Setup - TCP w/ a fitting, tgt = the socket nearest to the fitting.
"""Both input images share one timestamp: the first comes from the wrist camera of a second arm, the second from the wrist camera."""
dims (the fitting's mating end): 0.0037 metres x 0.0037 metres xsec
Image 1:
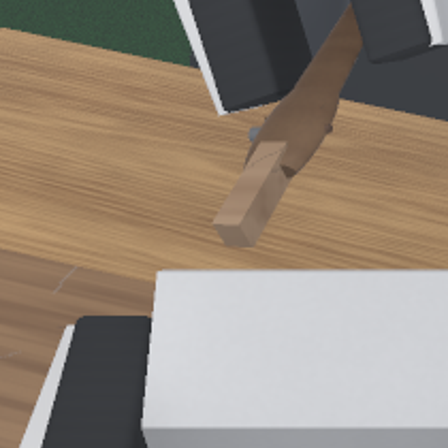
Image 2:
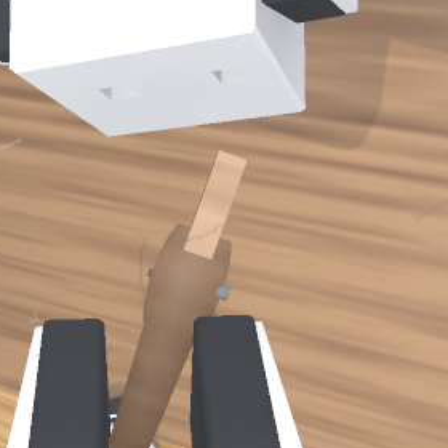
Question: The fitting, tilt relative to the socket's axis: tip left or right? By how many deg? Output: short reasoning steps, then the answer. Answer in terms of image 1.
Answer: Tip at [232, 235]
30 mm back along its center line: [332, 62]
If it were straight, that would be at [242, 41]
The difference has a component of 90.3 px right
At about 7.98 px/mm, that's 90.3 / 7.98 = 11.3 mm
Its back end leans asin(11.3 / 30) = 22° that way, so its tip points left
So: 22 deg left
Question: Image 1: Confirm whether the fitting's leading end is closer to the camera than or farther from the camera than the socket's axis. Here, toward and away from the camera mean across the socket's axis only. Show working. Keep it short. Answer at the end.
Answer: Image 1: tip at [232, 235], socket at [230, 328]
Image 2: tip at [231, 156], socket at [232, 75]
Let g be the gap along the axis, d the offset away from image 1's camera, and s the offset to the right in image 1
s ≈ -0.3 mm
In image 1 it looks 10.1 mm out along the axis: 0.86 g - 0.51 d = 10.1
In image 2 it looks 9.9 mm out along the axis: 0.93 g + 0.35 d + 0.14 s = 9.9
Solving: g = 11.1 mm, d = -1.1 mm
So: Closer
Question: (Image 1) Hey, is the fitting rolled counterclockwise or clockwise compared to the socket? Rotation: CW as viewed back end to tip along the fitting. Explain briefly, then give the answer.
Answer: Across its tip, its midline runs from [218, 235] to [246, 236]
Matched to the socket, that would run from [217, 230] to [248, 241]
So it's rolled about 23° clockwise
So: Clockwise
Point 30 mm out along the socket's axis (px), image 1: [241, 113]
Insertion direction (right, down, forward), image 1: [0.00, 0.84, -0.54]
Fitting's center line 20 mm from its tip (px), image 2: [179, 304]
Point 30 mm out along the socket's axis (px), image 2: [233, 305]
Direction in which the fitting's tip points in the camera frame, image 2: [0.33, -0.94, -0.10]
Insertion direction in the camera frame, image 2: [0.00, -1.00, 0.09]
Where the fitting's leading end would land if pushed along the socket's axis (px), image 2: [231, 72]
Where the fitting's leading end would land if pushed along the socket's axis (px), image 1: [227, 323]
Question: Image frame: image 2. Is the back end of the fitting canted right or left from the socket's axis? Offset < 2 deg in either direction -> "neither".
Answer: Left
